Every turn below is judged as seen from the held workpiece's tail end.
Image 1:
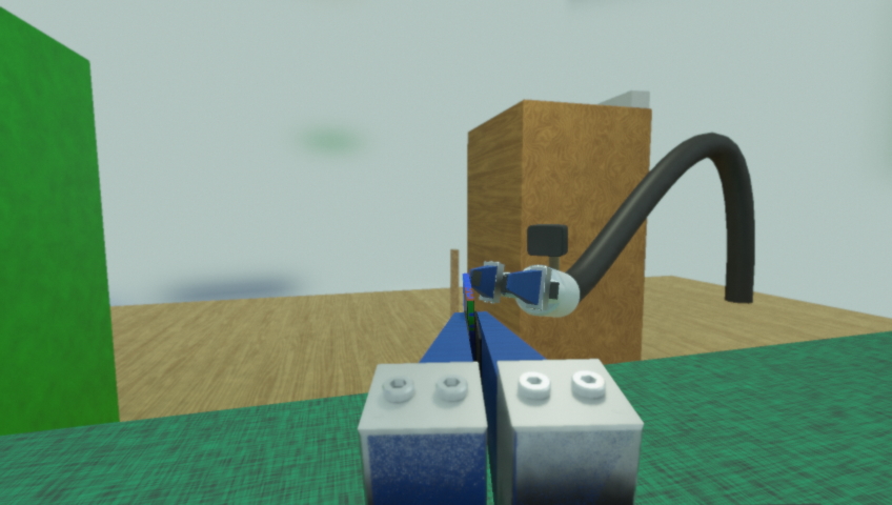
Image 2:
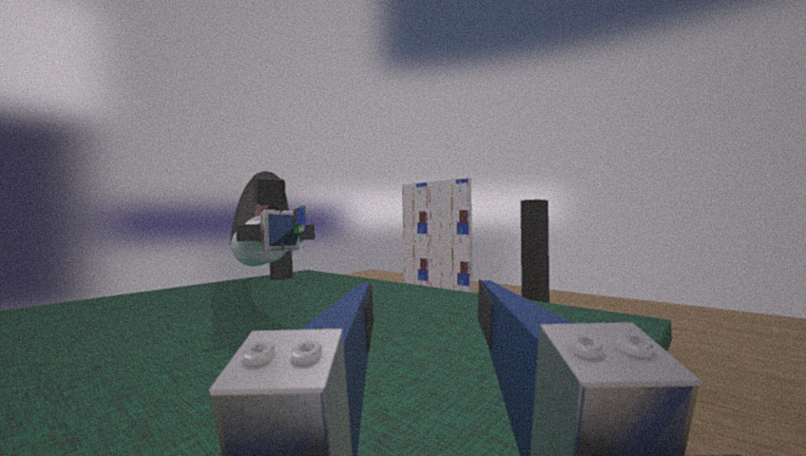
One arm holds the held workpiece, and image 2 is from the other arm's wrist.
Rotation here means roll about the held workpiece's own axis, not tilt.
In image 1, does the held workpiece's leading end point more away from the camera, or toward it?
away
